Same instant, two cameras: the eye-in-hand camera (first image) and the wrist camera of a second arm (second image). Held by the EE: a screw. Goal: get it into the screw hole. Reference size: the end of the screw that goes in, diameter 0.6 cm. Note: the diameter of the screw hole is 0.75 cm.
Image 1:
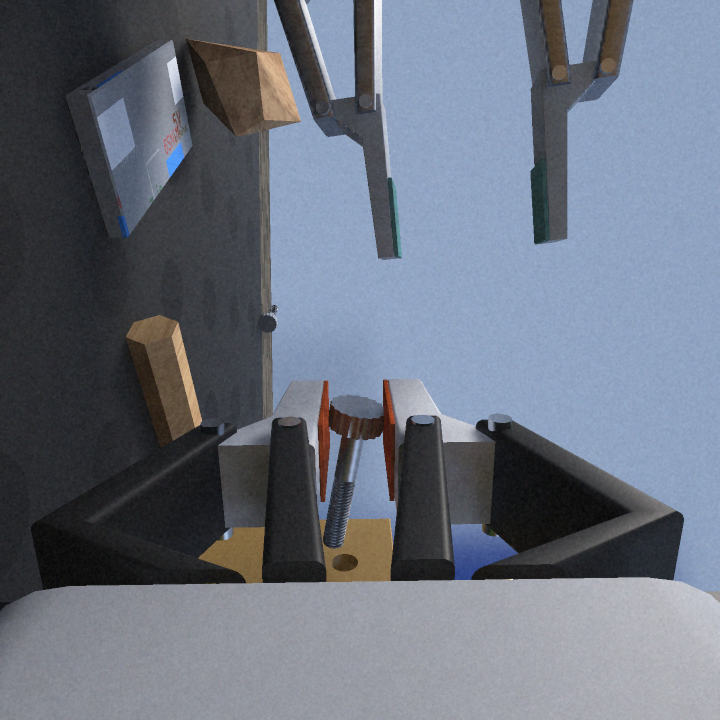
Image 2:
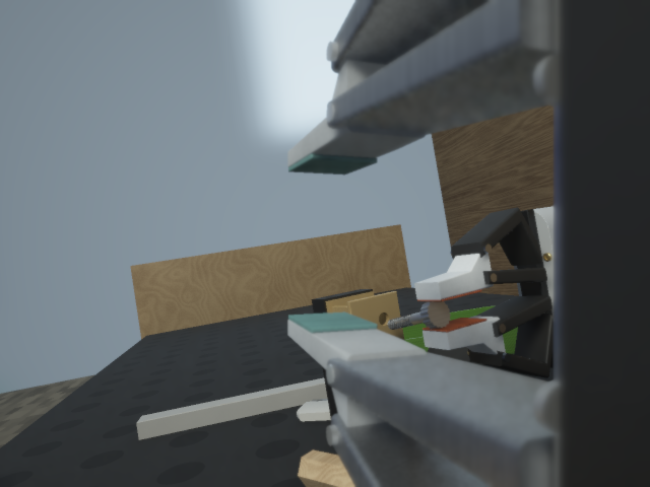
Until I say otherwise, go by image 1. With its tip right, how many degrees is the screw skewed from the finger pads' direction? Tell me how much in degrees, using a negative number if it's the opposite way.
-11
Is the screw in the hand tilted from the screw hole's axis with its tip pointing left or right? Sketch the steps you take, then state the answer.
Tip at (332, 542)
30 mm back along its center line: (351, 445)
If it were straight, that would be at (329, 442)
The difference has a component of 21.3 px right
At about 3.87 px/mm, that's 21.3 / 3.87 = 5.5 mm
Its back end leans asin(5.5 / 30) = 11° that way, so its tip points left
Answer: left
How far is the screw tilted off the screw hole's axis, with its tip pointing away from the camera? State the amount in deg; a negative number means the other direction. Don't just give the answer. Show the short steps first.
If it were straight, the screw would be seen about 55° from end-on
It's seen about 54° from end-on
Its back end leans 55 - 54 = 1° towards the camera, so its tip points away from the camera
Answer: 1
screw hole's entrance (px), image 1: (344, 562)
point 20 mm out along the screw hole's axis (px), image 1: (343, 499)
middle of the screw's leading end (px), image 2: (391, 324)
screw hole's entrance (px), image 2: (384, 318)
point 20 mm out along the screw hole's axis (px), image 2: (405, 320)
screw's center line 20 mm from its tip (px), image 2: (413, 319)
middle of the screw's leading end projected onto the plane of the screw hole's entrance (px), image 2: (384, 324)
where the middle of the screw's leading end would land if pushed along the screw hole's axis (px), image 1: (333, 562)
